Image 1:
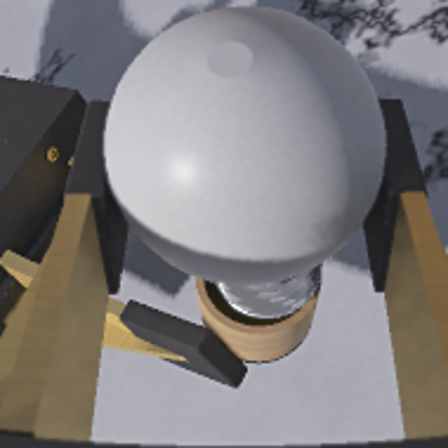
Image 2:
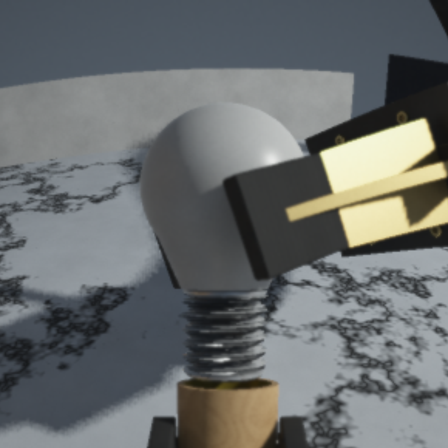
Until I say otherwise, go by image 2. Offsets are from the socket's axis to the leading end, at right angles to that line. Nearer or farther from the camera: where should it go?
nearer

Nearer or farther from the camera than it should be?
farther

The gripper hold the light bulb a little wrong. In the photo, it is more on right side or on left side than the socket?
Left side

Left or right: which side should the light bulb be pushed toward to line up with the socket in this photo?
right

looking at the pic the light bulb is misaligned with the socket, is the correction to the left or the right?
to the right

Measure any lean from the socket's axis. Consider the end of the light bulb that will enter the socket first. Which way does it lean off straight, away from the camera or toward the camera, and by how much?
Away from the camera, 6°

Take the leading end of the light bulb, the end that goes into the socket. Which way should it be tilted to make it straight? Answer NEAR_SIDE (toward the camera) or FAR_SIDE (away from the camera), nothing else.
NEAR_SIDE
